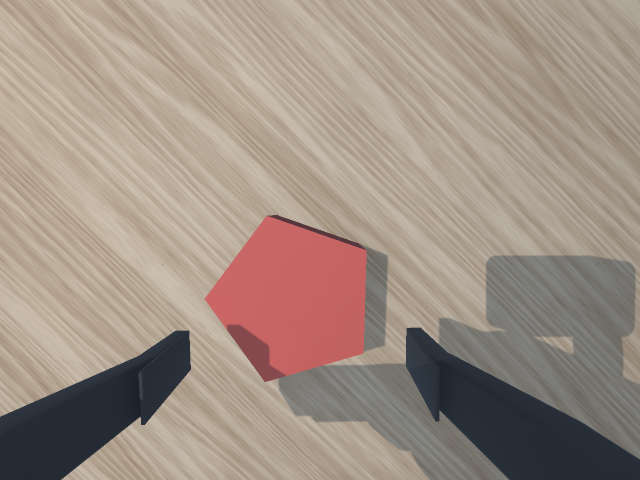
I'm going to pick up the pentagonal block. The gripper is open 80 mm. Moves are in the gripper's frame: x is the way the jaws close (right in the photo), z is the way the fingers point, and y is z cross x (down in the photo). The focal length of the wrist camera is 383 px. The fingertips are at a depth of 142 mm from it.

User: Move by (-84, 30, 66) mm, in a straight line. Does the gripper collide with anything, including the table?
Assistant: Yes.

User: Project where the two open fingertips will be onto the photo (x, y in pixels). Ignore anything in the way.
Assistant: (82, 362) and (227, 360)

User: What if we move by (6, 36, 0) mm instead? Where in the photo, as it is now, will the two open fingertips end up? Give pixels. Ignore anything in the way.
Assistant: (209, 443) and (421, 441)

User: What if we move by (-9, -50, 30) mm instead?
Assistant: (189, 214) and (371, 211)

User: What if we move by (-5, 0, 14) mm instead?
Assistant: (189, 338) and (386, 335)

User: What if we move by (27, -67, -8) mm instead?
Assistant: (253, 162) and (490, 158)
